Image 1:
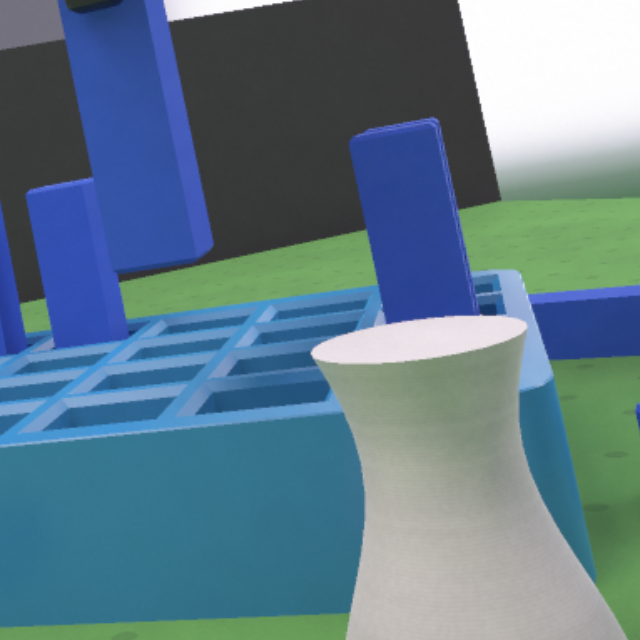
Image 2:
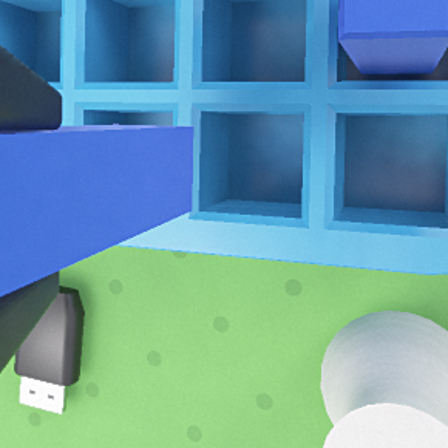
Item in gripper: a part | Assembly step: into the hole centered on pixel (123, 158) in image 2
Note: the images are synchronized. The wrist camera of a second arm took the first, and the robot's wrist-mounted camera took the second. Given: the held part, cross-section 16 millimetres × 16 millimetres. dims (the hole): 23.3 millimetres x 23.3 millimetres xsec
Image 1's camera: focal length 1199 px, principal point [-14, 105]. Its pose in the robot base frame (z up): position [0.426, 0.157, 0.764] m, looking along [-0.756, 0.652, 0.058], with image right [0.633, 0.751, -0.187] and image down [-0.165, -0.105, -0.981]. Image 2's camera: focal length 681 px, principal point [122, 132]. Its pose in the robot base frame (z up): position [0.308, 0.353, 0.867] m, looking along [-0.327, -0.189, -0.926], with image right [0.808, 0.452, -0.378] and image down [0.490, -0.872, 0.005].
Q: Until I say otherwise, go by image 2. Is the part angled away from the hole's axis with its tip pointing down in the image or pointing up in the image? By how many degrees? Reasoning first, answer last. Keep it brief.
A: Tip at [154, 166]
50 mm back along its center line: [22, 192]
If it were straight, that would be at [23, 186]
The difference has a component of 6.1 px down in the image
At about 7.89 px/mm, that's 6.1 / 7.89 = 0.8 mm
Its back end leans asin(0.8 / 50) = 1° that way, so its tip points up in the image
Answer: Up, 1 degree

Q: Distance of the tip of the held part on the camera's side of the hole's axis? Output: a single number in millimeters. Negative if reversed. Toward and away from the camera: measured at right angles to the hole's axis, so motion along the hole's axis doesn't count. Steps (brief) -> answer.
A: Image 2: tip at [154, 166], hole at [123, 158]
Image 1: tip at [164, 262], hole at [105, 408]
Let g be the gap along the axis, d the offset away from image 2's camera, and s the offset downward in image 2
s ≈ 2.5 mm
In image 2 it looks -5.9 mm out along the axis: 0.38 g + 0.93 d - 0.02 s = -5.9
In image 1 it looks 24.0 mm out along the axis: 0.98 g + 0.03 d - 0.2 s = 24.0
Solving: g = 25.5 mm, d = -16.7 mm
Answer: 16.7

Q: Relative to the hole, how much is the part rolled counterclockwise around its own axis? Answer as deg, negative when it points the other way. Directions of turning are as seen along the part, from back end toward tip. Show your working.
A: Across its tip, its midline runs from [154, 202] to [155, 130]
Matched to the hole, that would run from [154, 202] to [155, 130]
So it's rolled about 0°
Answer: 0
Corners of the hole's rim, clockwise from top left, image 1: [28, 430], [66, 399], [177, 387], [149, 417]
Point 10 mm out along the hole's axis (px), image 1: [95, 356]
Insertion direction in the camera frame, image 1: [0.19, 0.98, -0.06]
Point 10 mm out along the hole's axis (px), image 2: [106, 160]
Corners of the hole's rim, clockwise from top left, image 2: [80, 109], [170, 110], [168, 210], [78, 204]
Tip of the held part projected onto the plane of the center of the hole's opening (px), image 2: [191, 160]
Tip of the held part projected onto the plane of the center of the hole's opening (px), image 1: [191, 398]
